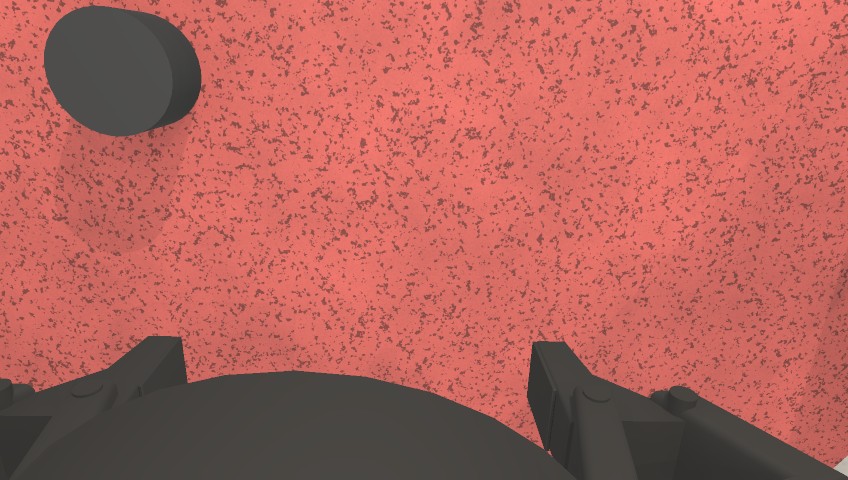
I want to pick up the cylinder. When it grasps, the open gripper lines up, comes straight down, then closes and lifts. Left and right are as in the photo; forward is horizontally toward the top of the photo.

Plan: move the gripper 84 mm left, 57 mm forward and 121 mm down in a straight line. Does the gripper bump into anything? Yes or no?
Yes
